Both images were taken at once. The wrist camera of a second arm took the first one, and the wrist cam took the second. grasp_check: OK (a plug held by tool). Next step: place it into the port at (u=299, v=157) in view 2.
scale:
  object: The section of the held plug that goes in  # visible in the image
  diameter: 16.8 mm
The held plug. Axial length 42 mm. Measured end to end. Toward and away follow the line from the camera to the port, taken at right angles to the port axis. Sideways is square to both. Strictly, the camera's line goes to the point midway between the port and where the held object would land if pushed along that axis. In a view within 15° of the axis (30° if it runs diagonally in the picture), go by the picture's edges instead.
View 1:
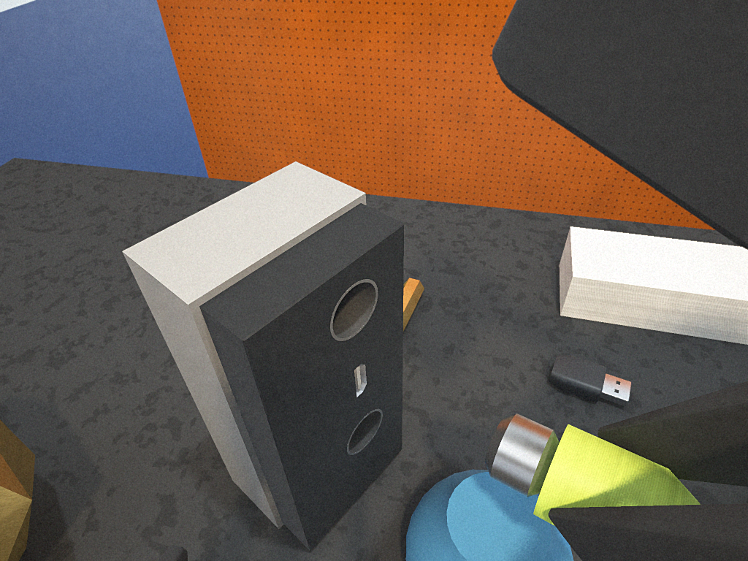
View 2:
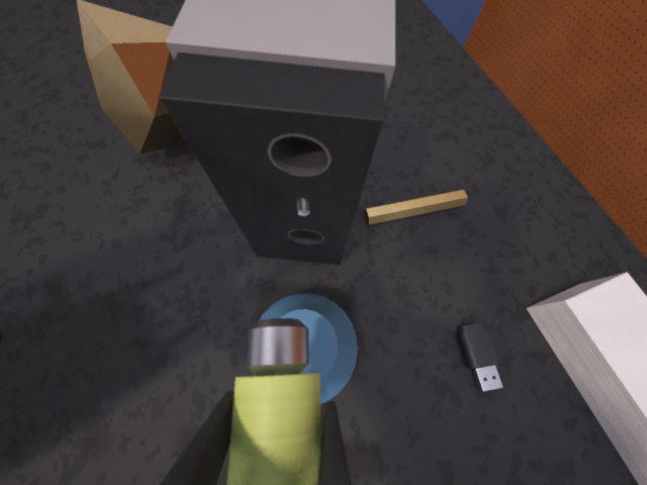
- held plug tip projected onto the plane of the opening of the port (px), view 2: (300, 185)
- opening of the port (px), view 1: (355, 310)

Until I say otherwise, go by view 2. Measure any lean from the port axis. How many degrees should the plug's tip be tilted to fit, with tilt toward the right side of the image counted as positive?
7°

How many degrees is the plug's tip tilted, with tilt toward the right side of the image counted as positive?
-7°

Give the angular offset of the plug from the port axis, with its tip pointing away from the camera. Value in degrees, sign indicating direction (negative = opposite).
4
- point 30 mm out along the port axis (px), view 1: (444, 366)
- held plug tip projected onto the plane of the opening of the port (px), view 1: (356, 347)
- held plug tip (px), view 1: (494, 440)
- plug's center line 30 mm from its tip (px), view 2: (276, 447)
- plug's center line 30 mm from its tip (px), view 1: (624, 504)
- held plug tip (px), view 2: (279, 321)

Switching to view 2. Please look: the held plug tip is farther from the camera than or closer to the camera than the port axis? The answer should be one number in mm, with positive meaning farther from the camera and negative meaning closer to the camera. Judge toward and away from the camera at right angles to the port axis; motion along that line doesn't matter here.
15.1

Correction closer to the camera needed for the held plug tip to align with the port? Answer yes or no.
yes
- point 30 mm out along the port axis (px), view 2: (284, 249)
